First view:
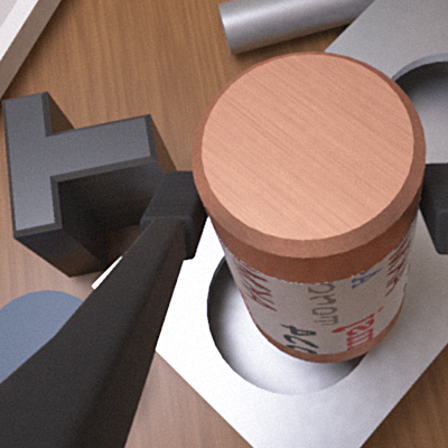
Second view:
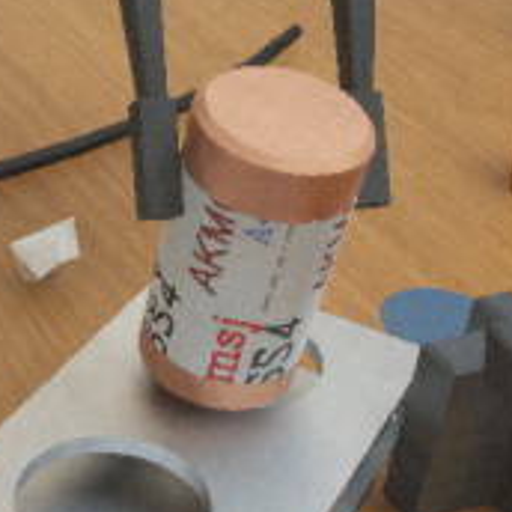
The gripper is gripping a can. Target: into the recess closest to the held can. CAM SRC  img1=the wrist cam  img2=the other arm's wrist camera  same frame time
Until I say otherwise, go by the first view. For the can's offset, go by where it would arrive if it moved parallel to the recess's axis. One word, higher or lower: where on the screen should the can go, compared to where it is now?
lower
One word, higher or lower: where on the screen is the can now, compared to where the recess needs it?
higher
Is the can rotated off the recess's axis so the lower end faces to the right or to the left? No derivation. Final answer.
right
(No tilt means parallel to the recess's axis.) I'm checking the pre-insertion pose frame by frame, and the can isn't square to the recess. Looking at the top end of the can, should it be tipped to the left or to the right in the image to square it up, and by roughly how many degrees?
To the right, about 3°
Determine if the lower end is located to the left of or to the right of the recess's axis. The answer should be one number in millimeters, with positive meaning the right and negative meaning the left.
7.4
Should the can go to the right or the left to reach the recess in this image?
The left
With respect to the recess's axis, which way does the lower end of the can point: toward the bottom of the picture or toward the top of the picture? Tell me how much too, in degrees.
down, 8°
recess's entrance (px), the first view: (292, 304)
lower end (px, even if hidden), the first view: (323, 285)
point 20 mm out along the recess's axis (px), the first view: (290, 288)
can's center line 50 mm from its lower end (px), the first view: (312, 191)
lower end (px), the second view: (214, 358)
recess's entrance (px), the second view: (238, 354)
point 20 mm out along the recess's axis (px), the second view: (249, 283)
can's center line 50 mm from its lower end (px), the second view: (265, 185)
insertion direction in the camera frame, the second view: [-0.06, 0.82, 0.57]
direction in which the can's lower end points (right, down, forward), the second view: [-0.14, 0.74, 0.66]
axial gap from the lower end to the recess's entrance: 2.5 mm
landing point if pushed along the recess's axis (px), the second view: (213, 366)
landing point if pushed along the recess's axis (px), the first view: (323, 287)
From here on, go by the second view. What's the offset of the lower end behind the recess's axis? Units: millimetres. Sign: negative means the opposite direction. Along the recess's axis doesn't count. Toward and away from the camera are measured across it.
-6.6
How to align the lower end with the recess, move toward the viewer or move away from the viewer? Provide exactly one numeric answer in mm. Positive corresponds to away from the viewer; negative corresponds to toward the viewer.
6.6
